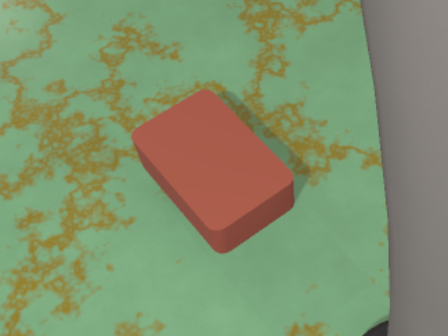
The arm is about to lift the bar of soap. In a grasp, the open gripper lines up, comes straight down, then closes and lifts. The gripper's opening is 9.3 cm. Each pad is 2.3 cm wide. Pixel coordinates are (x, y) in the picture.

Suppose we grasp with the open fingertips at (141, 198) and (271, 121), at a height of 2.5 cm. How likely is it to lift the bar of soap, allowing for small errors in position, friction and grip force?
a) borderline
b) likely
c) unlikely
a
